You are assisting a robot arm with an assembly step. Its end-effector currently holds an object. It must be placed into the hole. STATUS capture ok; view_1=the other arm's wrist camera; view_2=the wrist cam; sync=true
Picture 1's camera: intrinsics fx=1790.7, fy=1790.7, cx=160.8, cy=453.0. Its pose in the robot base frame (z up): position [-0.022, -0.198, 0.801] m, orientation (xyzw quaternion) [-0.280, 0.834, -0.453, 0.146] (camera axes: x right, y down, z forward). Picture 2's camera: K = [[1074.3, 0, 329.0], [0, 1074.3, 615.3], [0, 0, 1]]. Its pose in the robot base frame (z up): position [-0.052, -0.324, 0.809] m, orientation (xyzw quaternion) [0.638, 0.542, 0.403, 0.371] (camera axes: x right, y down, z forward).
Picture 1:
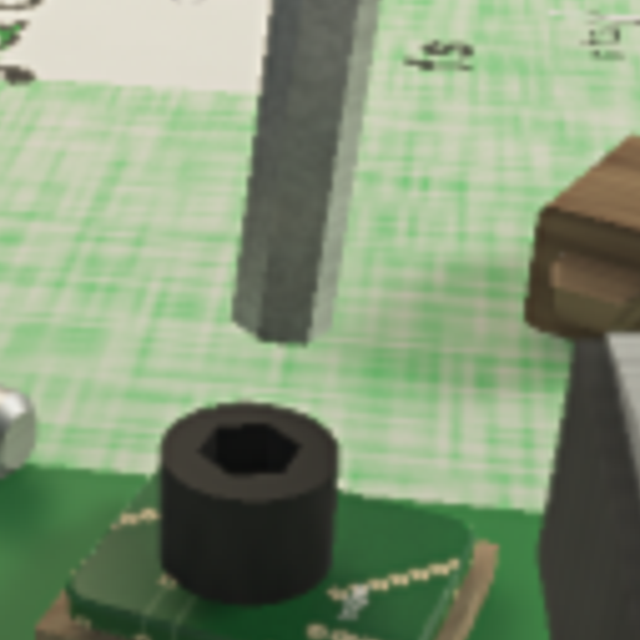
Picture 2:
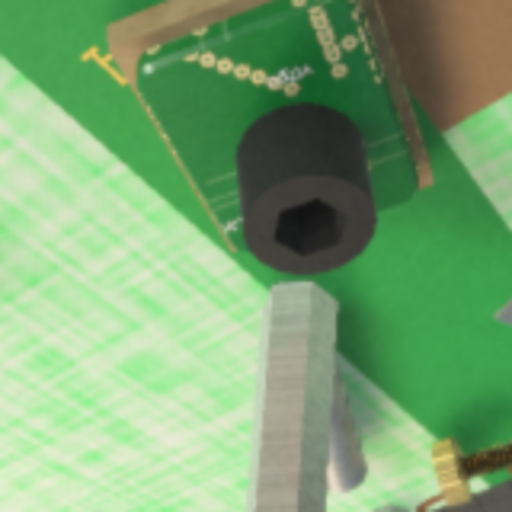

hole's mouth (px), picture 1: [249, 449]
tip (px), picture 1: [279, 329]
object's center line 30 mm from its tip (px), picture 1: [323, 20]
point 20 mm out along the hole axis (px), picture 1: [257, 271]
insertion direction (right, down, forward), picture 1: [-0.01, 0.84, 0.55]
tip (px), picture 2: [299, 301]
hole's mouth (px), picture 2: [310, 228]
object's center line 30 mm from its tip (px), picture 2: [285, 505]
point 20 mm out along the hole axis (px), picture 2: [326, 348]
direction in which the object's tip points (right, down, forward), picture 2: [0.05, -0.92, 0.39]
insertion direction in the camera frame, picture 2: [-0.11, -0.91, 0.40]
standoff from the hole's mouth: 13 mm
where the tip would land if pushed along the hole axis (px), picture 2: [290, 224]
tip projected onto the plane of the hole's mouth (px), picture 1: [274, 442]
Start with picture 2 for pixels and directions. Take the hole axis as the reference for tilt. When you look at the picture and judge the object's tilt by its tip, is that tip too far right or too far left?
The tip is too far right.
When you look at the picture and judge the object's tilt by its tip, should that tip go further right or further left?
The tip should go further left.
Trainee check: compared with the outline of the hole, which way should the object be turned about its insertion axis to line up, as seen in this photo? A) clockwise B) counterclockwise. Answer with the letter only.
B
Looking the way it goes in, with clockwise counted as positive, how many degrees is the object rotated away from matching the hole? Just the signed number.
+8
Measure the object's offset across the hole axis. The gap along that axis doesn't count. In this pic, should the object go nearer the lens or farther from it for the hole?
Farther
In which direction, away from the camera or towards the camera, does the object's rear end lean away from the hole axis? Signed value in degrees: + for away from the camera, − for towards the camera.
0
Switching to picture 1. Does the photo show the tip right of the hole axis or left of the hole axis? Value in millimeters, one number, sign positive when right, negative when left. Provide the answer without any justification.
+2
